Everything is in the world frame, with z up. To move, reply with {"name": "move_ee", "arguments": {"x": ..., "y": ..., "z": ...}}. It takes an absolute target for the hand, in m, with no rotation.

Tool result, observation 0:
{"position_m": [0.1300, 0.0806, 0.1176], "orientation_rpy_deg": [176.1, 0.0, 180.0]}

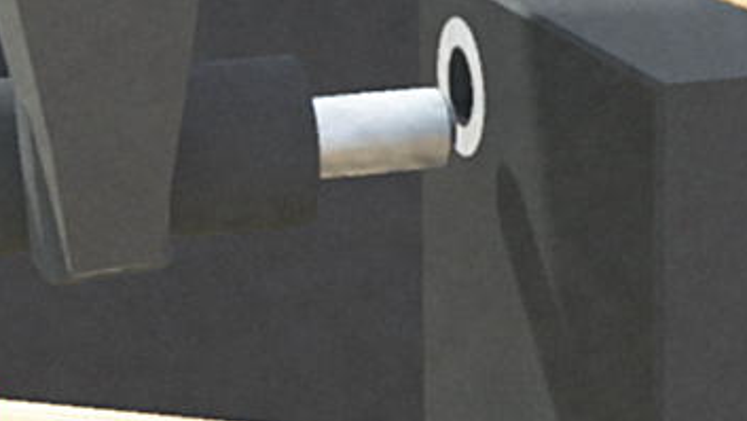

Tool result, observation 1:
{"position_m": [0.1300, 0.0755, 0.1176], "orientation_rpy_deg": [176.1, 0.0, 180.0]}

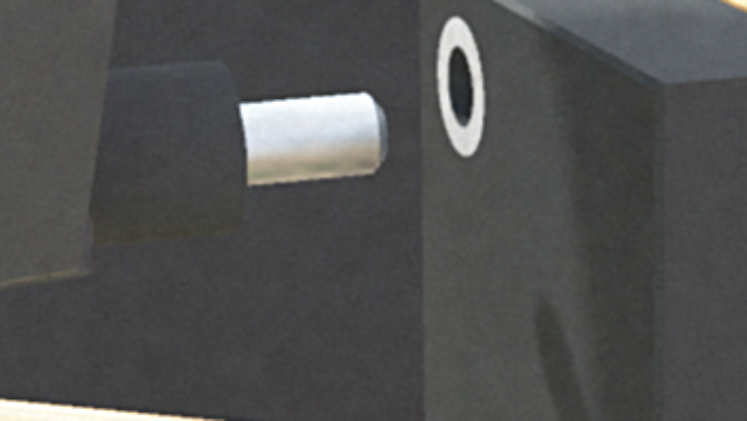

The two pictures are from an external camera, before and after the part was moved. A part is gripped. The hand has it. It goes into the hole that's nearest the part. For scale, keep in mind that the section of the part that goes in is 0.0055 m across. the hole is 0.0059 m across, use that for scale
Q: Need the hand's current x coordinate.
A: 0.1300 m
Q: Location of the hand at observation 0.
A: [0.1300, 0.0806, 0.1176]
